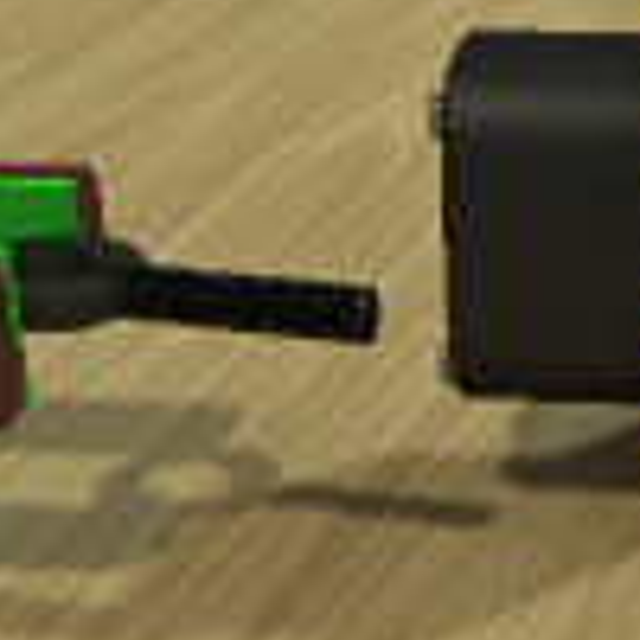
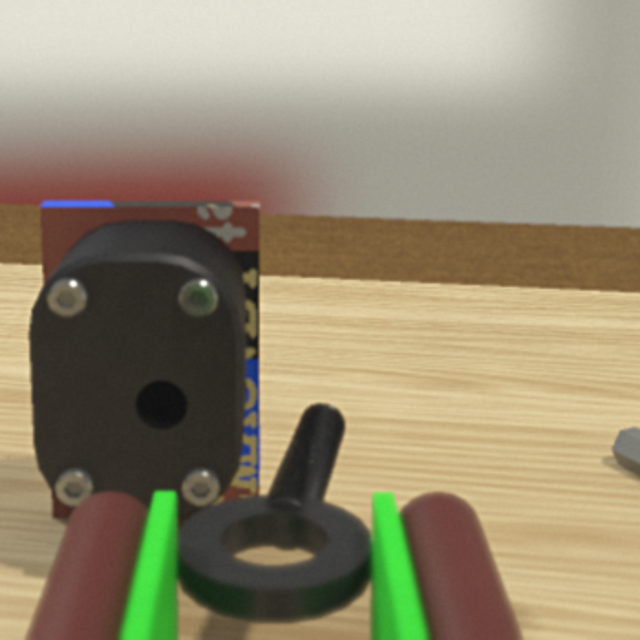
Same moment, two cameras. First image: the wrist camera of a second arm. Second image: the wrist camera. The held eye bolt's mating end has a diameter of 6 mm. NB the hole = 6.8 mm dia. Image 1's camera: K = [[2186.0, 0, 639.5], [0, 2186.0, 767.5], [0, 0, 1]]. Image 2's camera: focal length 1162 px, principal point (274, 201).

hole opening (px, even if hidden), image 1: (458, 243)
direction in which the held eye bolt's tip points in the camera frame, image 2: [0.18, -0.19, 0.96]
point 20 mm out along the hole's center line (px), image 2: (144, 470)
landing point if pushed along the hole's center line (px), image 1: (427, 318)
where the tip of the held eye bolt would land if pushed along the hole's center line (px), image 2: (321, 407)
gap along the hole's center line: 5.5 mm
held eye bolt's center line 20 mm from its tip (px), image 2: (297, 493)
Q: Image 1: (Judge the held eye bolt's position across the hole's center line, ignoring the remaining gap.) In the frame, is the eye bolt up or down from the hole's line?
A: It's down from the line in the frame.
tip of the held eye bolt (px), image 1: (371, 316)
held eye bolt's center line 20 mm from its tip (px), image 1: (180, 296)
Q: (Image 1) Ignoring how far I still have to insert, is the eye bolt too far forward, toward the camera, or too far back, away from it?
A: It's too far forward.
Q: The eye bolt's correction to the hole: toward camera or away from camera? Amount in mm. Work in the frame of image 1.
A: Away from camera, 19.4 mm.
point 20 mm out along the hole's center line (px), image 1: (269, 237)
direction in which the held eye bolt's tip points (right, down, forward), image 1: [0.97, 0.14, -0.21]
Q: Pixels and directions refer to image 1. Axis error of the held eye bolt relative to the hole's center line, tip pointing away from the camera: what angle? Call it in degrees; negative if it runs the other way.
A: -10
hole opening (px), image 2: (161, 405)
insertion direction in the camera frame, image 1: [1.00, 0.04, -0.06]
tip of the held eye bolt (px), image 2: (323, 424)
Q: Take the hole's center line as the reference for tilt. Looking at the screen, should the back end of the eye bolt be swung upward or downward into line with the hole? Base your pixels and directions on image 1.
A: downward
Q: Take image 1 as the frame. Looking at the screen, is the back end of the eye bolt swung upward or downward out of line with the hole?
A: upward
